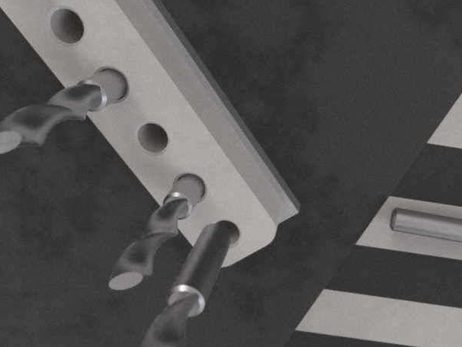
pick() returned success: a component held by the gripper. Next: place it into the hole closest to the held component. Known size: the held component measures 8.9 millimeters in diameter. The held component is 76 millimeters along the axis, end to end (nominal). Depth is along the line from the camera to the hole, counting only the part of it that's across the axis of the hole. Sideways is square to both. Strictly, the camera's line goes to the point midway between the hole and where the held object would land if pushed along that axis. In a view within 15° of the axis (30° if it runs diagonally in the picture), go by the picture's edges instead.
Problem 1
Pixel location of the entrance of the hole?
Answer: [225, 234]

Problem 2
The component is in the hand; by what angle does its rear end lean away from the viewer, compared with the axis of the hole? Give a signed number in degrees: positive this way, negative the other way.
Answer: 0

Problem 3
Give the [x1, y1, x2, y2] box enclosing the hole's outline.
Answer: [211, 221, 239, 246]

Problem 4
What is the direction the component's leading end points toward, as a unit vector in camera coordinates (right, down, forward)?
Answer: [0.02, -0.44, 0.90]

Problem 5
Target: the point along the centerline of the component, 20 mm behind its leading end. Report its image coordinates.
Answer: [199, 271]

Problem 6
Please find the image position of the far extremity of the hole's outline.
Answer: [220, 245]

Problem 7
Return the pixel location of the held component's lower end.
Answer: [217, 236]

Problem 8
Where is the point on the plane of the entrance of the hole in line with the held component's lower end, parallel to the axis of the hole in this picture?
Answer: [234, 199]

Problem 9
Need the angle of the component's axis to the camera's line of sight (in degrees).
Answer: 30

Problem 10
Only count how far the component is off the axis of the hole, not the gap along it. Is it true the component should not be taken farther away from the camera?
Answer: No

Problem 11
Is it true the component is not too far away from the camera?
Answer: Yes
